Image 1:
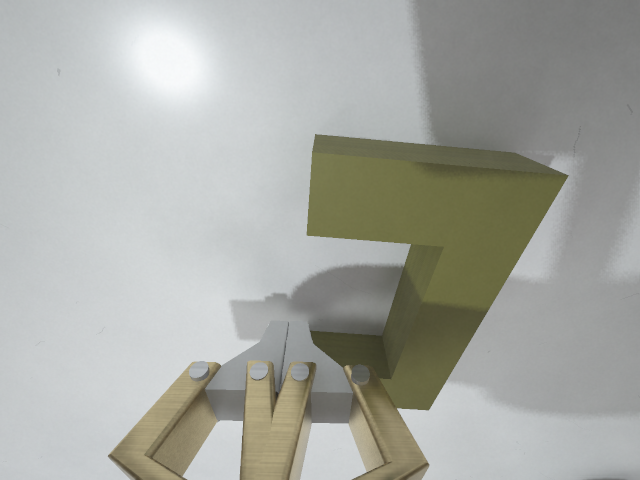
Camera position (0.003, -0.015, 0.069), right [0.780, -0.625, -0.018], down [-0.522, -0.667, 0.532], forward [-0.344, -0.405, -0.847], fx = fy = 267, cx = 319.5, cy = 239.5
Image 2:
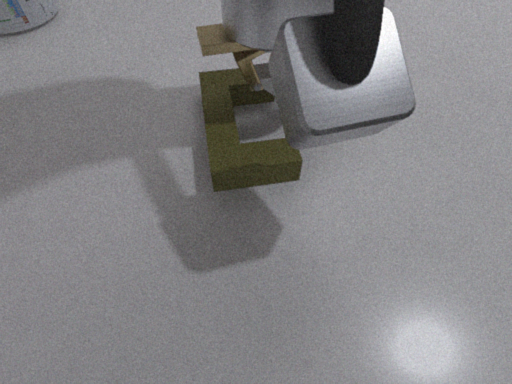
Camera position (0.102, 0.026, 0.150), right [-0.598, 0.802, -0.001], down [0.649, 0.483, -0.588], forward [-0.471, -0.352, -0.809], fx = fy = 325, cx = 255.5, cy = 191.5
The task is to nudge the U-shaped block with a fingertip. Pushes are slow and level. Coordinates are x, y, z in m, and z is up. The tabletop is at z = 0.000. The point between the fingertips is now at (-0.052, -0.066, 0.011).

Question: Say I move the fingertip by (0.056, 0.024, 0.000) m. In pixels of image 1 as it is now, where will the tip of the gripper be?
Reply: (404, 181)

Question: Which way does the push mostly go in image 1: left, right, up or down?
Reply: up

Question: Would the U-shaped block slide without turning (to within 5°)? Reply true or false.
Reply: false

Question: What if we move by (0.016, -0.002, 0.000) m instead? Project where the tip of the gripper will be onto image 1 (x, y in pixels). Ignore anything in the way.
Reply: (332, 319)
